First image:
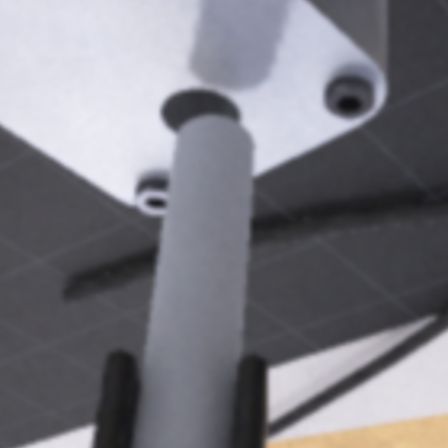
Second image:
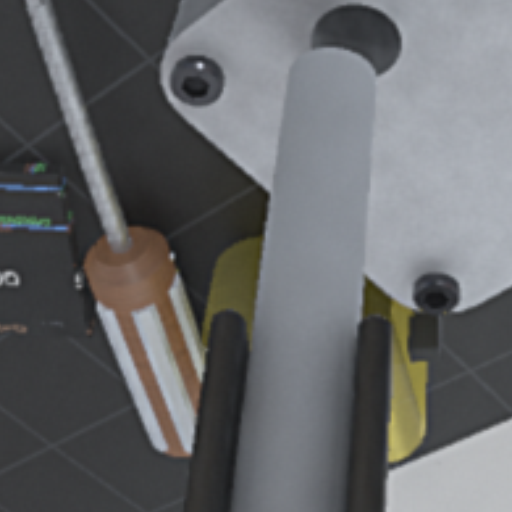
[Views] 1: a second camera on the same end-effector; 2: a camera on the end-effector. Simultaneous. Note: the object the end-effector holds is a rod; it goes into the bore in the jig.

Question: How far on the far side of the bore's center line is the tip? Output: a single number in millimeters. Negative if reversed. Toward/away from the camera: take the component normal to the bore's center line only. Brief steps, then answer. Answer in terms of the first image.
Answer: The first image: tip at (215, 145), bore at (200, 115)
The second image: tip at (332, 81), bore at (356, 42)
Let g be the gap along the axis, d the offset away from the first image's camera, and s the offset to the right in the first image
s ≈ 2.1 mm
In the first image it looks 3.4 mm out along the axis: 0.77 g + 0.64 d - 0.01 s = 3.4
In the second image it looks 4.4 mm out along the axis: 0.56 g - 0.83 d - 0.01 s = 4.4
Solving: g = 5.7 mm, d = -1.5 mm
=> -1.5

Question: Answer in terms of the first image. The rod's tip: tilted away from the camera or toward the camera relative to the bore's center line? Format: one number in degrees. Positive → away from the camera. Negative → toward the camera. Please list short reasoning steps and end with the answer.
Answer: Tip at (215, 145)
30 mm back along its center line: (194, 344)
If it were straight, that would be at (196, 365)
The difference has a component of 18.0 px toward the camera
At about 4.42 px/mm, that's 18.0 / 4.42 = 4.1 mm
Its rear end leans asin(4.1 / 30) = 8° that way, so its tip points away from the camera
=> +8

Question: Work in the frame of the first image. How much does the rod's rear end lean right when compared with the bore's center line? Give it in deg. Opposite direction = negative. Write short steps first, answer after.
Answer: Tip at (215, 145)
30 mm back along its center line: (194, 344)
If it were straight, that would be at (196, 365)
The difference has a component of 3.8 px left
At about 9.48 px/mm, that's 3.8 / 9.48 = 0.4 mm
Its rear end leans asin(0.4 / 30) = 1° that way, so its tip points right
=> -1

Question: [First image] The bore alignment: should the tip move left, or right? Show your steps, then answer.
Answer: Tip at (215, 145), bore at (200, 115)
Gap along the axis ≈ 5.7 mm
Pushed straight in, it lands at (218, 109)
Its miss has a component of 17.0 px right
Scale that way ≈ 8.03 px/mm
Offset = 17.0 / 8.03 = 2.1 mm
=> Left
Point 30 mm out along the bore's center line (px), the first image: (180, 323)
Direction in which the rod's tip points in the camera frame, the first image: [0.03, -0.76, 0.65]
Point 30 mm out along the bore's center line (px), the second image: (336, 224)
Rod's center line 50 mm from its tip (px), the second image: (290, 496)
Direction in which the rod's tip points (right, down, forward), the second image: [0.03, -0.76, 0.65]
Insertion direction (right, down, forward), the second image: [0.03, -0.66, 0.75]
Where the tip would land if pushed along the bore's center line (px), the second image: (336, 51)

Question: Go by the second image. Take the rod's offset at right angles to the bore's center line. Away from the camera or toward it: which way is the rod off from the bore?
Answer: away

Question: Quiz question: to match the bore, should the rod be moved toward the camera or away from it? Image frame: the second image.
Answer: Toward it
